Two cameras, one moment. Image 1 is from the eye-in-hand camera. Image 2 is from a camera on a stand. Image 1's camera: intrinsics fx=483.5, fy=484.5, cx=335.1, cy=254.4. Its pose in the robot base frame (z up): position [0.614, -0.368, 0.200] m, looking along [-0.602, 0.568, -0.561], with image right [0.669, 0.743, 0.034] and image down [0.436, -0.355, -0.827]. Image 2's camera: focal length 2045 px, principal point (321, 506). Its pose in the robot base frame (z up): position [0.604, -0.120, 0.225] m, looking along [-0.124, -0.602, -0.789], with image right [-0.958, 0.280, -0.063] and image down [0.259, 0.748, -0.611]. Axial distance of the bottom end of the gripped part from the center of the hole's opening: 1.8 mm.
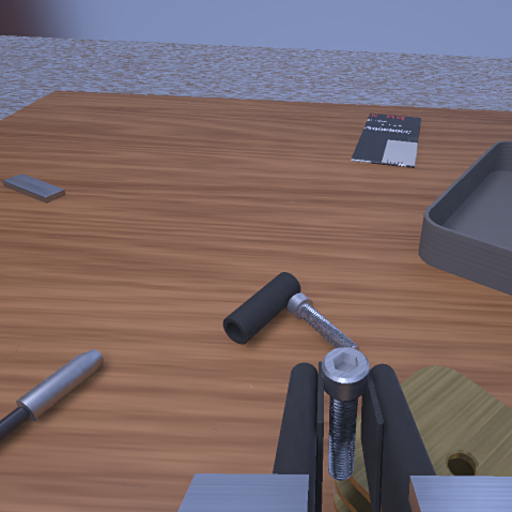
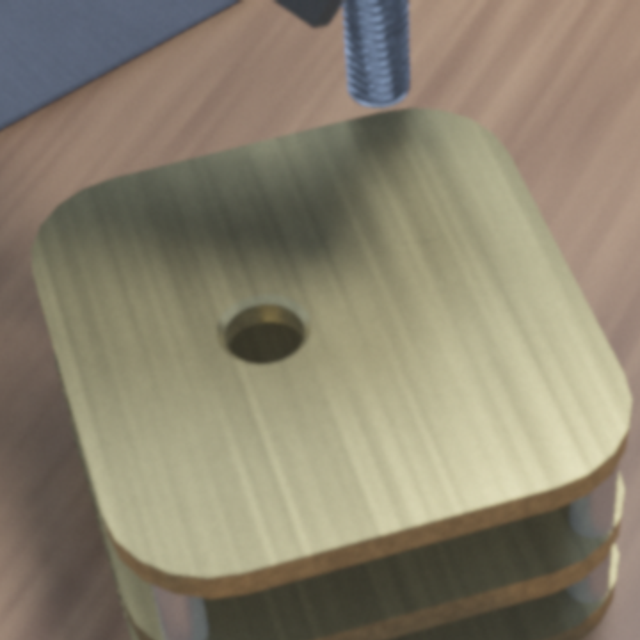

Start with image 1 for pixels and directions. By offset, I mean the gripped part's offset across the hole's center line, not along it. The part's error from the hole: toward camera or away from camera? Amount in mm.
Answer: Toward camera, 14.7 mm.
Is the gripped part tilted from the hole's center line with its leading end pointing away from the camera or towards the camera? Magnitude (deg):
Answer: 0°
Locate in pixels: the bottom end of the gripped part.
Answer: (340, 469)
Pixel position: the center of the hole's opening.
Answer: (462, 464)
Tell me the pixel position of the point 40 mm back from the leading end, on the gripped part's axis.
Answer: (344, 381)
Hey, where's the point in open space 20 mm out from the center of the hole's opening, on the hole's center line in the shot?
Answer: (474, 424)
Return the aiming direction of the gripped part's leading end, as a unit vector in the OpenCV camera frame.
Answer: [-0.02, 0.83, 0.55]
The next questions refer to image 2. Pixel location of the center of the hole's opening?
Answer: (263, 329)
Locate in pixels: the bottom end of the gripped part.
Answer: (379, 88)
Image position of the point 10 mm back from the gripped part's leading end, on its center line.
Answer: (376, 22)
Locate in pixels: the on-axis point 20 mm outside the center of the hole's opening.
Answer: (247, 197)
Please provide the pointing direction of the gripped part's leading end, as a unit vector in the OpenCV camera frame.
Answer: [0.05, 0.62, 0.79]
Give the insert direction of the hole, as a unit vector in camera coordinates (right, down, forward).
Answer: [0.06, 0.61, 0.79]
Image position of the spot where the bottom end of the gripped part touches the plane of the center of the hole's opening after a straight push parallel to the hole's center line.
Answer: (379, 100)
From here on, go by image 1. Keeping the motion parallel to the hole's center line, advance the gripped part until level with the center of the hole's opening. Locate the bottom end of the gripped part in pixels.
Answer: (340, 473)
